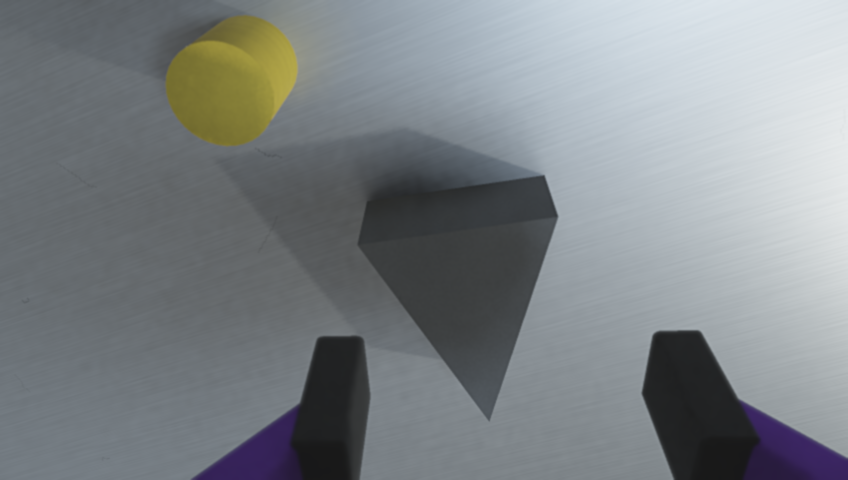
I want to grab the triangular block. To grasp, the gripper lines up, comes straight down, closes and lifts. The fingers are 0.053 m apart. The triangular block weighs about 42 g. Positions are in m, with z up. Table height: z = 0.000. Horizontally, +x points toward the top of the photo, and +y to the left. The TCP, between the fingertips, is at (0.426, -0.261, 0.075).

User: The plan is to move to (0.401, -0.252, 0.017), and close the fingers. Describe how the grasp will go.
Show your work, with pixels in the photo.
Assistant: Open fingertips: (362, 293) and (543, 289)
Their height above the table: 0.017 m
Way in: clear.
The fingers overlap it by 0.008 m from their tips.
Width at the pads: 0.039 m
Once gripped, the pads press on it about 20° from head-on.
Weight: about 42 g
Center of mass: (467, 278), 0.002 m horizontally from the middle of where it's gripped
The pads can hold that.
Answer: It's held firmly, and lifts cleanly.
